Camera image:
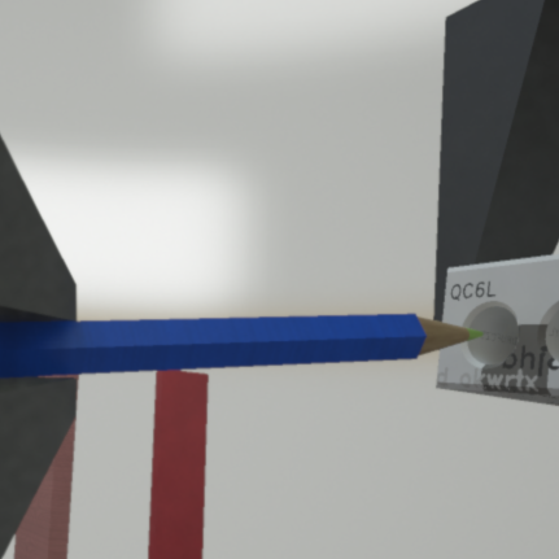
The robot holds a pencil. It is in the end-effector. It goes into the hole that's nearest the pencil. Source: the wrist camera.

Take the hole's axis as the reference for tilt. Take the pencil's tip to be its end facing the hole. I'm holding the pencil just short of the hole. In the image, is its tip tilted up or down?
Up
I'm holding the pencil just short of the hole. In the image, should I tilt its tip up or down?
Down
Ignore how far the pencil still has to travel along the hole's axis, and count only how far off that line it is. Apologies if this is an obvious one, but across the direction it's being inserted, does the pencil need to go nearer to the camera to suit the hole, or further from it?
further
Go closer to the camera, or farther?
Farther.
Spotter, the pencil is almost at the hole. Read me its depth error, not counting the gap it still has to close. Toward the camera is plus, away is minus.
+2.4 mm
